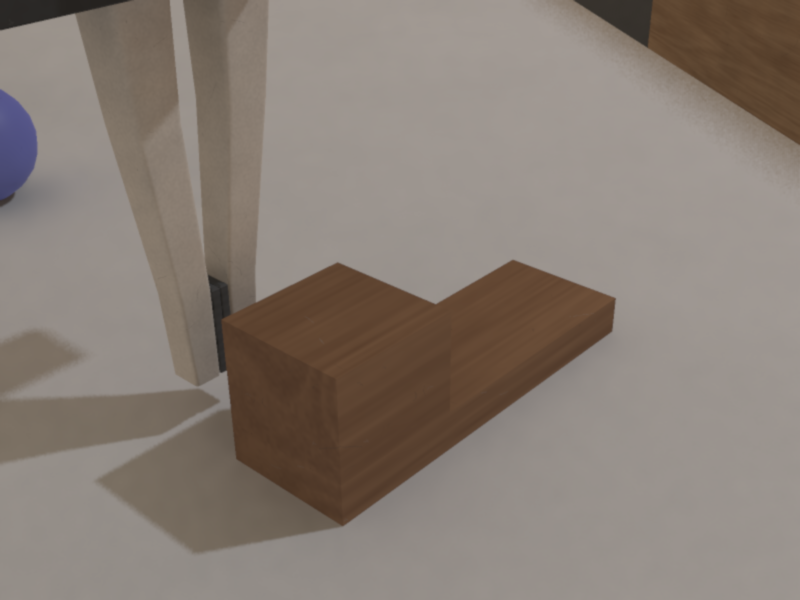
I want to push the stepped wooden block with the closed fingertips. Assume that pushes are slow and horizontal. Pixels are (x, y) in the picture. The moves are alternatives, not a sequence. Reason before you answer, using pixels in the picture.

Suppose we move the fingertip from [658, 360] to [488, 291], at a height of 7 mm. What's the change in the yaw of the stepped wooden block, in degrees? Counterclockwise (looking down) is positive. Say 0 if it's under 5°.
Center of mass: [397, 370]
Looking along the push, its line passes 61 mm right of the center of mass.
Pushing on the right turns it counterclockwise.
Answer: 30

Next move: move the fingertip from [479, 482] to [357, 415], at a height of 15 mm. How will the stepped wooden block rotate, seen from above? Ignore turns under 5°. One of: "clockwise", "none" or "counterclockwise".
Center of mass: [397, 370]
Looking along the push, its line passes 21 mm left of the center of mass.
Pushing on the left turns it clockwise.
Answer: clockwise

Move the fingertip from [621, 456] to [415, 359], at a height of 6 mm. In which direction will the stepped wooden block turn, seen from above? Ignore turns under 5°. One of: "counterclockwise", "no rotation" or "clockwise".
Center of mass: [397, 370]
Looking along the push, its line passes 18 mm right of the center of mass.
Pushing on the right turns it counterclockwise.
Answer: counterclockwise

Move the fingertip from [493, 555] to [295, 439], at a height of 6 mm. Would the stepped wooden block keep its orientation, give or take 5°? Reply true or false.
Center of mass: [397, 370]
Looking along the push, its line passes 30 mm left of the center of mass.
Pushing on the left turns it clockwise.
Answer: false

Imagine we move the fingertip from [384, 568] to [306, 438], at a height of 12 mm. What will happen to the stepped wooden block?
Center of mass: [397, 370]
Looking along the push, its line passes 30 mm left of the center of mass.
Pushing on the left turns it clockwise.
Answer: It slides, and turns clockwise by about 20° (seen from above).
